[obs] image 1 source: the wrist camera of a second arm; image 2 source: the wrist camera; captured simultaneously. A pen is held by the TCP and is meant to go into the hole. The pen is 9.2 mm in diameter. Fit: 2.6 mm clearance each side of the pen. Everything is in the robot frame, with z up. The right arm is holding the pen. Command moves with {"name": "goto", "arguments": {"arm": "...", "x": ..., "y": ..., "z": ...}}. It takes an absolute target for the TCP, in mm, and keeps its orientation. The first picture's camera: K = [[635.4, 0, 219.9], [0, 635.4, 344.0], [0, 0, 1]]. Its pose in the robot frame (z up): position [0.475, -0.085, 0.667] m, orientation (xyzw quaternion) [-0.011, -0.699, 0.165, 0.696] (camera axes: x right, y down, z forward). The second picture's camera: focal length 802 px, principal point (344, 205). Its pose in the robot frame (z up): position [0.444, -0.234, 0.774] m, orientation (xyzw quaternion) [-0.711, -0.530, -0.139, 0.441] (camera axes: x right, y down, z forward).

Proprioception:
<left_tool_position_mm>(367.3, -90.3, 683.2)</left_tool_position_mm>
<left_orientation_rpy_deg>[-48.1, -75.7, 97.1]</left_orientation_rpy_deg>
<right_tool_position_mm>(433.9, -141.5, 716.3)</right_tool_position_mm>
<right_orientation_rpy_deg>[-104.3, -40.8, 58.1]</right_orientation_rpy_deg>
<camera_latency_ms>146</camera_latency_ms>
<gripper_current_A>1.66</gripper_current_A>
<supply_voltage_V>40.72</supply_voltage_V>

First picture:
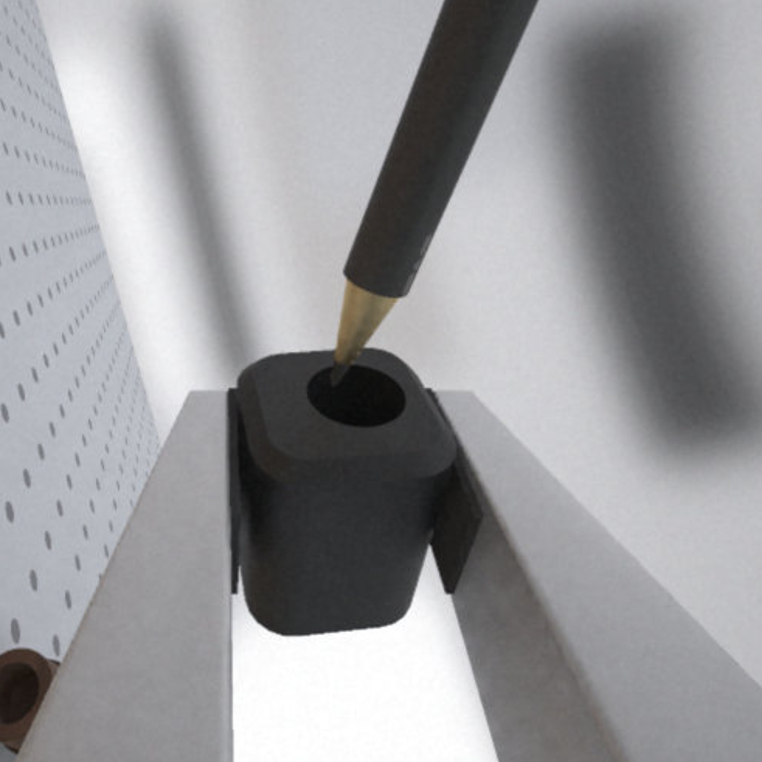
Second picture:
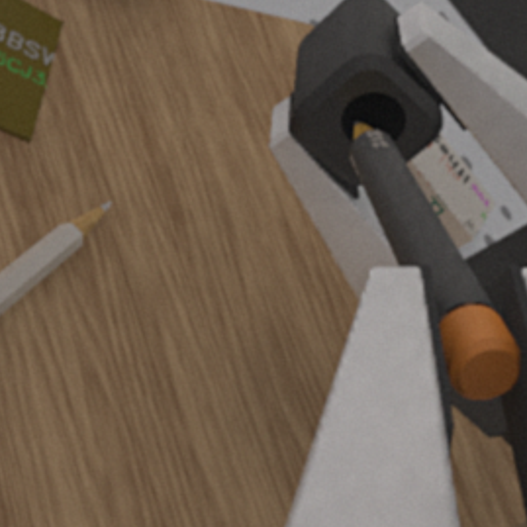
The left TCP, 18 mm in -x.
{"name": "goto", "arguments": {"arm": "left", "x": 349.3, "y": -90.3, "z": 683.2}}
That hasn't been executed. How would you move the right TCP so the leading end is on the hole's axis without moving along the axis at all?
{"name": "goto", "arguments": {"arm": "right", "x": 435.2, "y": -139.3, "z": 718.8}}
